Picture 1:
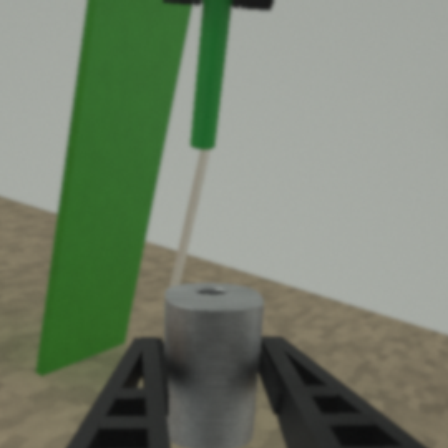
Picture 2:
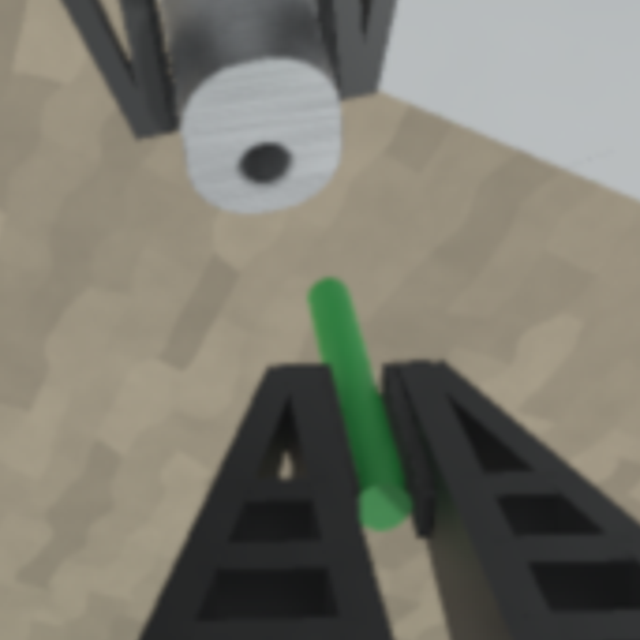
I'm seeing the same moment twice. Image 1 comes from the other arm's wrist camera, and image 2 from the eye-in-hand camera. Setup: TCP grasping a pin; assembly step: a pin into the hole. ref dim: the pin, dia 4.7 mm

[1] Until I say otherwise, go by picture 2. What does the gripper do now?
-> Swing the pin's back end 19.6° farther from the camera, pivoting on its tip. Shift the pin 4 mm left and 3 mm farther from the camera. Then guide it straight in.
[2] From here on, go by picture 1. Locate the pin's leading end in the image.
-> [202, 145]
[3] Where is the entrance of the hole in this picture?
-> [211, 290]
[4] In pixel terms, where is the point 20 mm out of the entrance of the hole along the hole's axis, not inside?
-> [216, 188]
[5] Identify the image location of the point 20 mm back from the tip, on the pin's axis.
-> [215, 19]
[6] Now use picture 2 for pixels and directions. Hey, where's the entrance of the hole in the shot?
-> [265, 165]
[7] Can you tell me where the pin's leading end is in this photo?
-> [328, 297]
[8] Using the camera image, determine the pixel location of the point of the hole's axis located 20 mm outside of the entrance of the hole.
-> [289, 277]
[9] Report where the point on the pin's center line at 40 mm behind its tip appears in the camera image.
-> [380, 497]
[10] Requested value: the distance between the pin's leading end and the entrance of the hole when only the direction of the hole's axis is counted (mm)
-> 28 mm
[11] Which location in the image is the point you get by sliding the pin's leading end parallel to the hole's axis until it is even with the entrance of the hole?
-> [290, 137]
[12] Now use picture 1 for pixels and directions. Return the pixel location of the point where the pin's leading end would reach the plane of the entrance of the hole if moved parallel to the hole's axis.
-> [196, 294]
